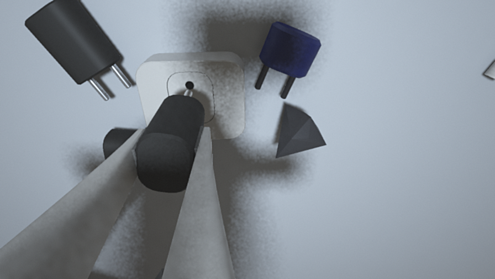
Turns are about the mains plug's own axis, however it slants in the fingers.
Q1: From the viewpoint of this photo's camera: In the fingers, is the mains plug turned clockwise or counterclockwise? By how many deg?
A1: Clockwise, 10°

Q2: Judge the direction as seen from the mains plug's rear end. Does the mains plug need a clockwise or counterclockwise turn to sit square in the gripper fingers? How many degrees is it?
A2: Counterclockwise, 10°

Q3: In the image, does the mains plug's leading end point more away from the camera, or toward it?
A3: Away

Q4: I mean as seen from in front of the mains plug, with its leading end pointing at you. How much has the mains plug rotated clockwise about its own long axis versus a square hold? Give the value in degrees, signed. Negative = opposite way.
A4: -10

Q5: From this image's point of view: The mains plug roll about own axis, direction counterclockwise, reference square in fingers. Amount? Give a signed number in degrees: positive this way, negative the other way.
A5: -10
